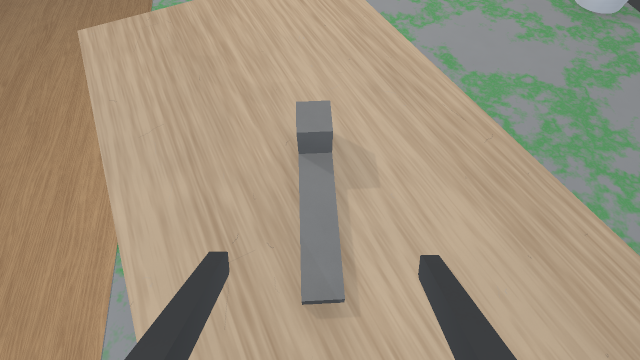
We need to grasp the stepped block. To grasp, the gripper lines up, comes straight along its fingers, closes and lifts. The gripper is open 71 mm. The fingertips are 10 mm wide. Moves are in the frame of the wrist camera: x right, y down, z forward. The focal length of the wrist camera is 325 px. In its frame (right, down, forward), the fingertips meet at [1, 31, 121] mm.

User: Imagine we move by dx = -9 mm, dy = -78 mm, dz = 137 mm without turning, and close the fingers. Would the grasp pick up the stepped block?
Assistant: No.
